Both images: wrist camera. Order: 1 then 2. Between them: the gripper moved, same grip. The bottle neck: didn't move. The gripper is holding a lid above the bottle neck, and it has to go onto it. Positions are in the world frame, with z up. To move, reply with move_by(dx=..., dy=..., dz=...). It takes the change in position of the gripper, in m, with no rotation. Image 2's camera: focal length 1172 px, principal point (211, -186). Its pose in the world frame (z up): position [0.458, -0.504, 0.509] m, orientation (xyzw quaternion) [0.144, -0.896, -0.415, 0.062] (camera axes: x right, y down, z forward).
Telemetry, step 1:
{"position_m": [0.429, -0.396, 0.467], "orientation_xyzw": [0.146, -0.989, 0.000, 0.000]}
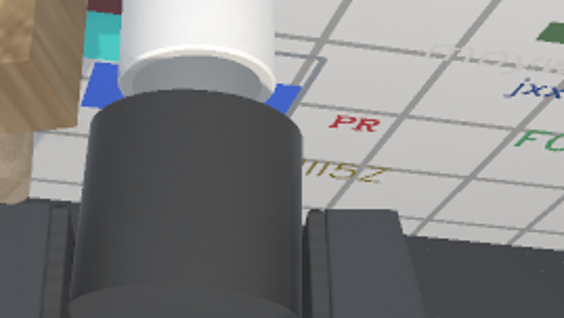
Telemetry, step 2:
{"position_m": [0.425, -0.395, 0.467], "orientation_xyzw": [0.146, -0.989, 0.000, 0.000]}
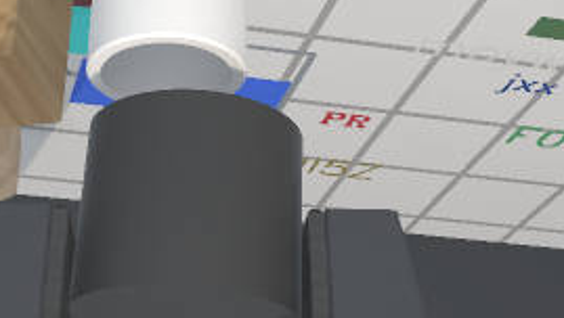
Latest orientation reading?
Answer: [0.146, -0.989, 0.000, 0.000]
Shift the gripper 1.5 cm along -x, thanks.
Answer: move_by(dx=-0.015, dy=0.000, dz=0.000)
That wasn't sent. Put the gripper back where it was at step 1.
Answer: move_by(dx=0.004, dy=-0.001, dz=0.000)
